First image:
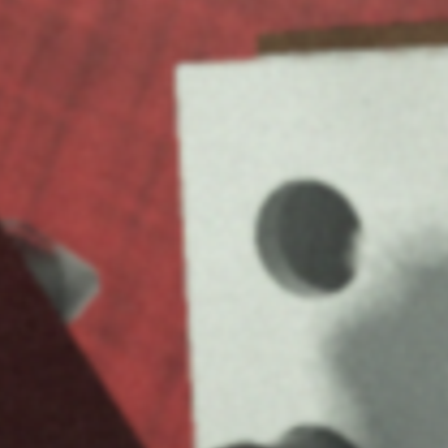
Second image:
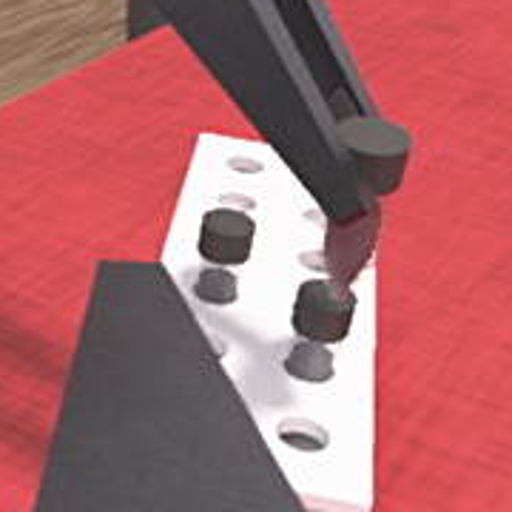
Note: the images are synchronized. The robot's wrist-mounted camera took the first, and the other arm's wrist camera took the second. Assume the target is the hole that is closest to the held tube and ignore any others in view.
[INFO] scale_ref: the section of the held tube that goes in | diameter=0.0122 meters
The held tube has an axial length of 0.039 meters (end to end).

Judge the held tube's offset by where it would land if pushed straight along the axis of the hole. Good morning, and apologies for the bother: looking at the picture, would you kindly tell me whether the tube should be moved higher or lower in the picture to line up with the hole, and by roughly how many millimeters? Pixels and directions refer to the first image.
Lower, by 1.0 mm
